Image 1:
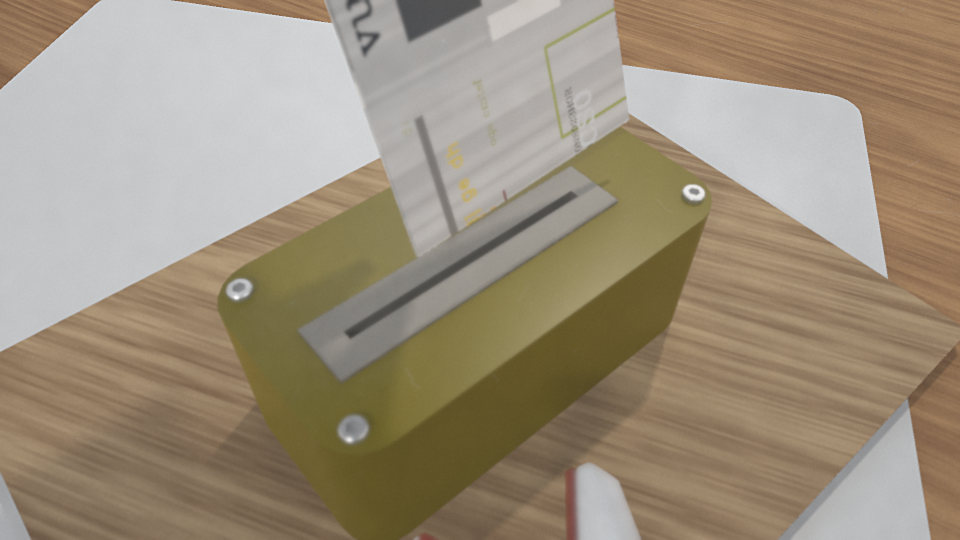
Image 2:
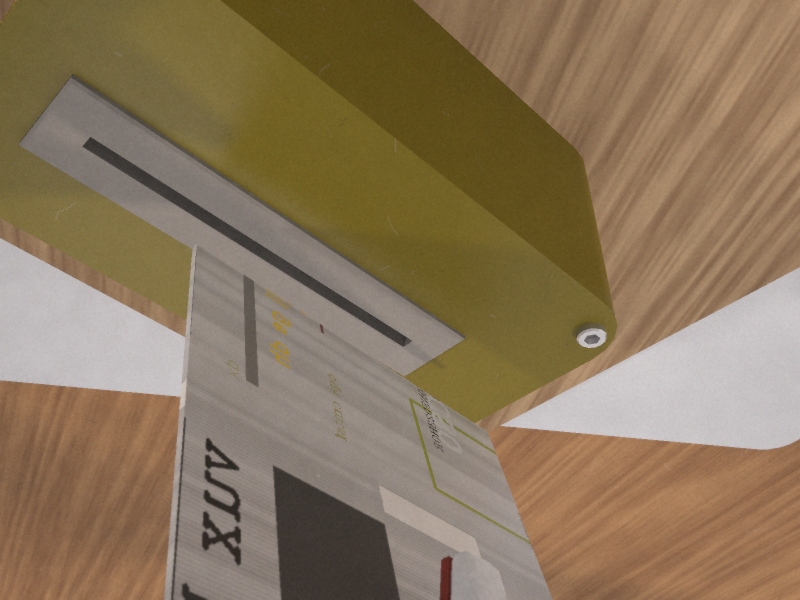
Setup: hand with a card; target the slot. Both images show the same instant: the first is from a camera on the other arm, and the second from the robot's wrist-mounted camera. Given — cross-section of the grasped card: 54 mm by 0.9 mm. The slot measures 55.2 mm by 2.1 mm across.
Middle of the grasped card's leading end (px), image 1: (530,183)
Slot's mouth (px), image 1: (470,258)
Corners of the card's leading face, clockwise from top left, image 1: (422,252), (621,122), (624,123), (425,253)
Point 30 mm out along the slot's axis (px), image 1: (470,130)
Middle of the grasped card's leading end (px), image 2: (354,349)
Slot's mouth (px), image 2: (265,254)
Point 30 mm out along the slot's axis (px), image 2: (233,436)
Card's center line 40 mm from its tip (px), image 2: (402,572)
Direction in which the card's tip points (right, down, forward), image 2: [-0.17, -0.52, 0.84]
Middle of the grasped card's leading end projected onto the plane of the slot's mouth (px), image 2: (358,304)
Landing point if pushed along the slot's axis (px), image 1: (528,215)
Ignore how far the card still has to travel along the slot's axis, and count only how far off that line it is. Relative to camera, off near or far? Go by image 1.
Far
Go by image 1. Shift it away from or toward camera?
Toward
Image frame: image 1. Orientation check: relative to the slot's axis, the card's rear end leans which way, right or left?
Left
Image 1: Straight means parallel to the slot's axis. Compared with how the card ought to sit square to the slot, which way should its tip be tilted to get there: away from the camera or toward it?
Away from the camera
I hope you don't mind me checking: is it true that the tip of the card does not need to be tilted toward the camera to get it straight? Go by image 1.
Yes
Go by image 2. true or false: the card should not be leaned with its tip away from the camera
true
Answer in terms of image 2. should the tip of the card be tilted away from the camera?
no
